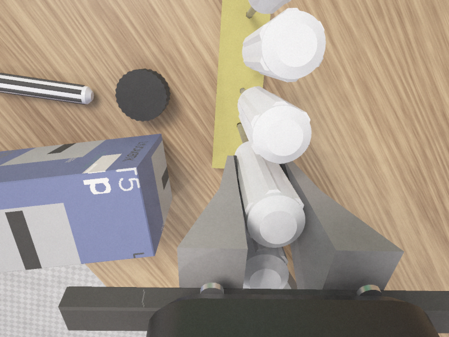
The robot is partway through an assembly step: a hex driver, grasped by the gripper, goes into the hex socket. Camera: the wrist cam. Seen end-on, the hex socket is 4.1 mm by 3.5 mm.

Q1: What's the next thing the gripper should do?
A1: It's lined up and straight, so push it straight in.
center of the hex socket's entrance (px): (239,125)
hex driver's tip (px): (239,126)
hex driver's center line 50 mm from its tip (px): (247,145)
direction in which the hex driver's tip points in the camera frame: [-0.03, -0.32, 0.95]
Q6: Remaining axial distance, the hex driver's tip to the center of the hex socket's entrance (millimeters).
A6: Can't tell exactly when looking along the axis: probably 0 to 20 mm. A look from the side would help.
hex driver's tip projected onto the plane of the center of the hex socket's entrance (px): (239,125)
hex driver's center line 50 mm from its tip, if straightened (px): (247,145)
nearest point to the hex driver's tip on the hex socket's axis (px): (240,126)
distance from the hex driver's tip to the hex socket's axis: 0.1 mm
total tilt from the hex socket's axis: 0°
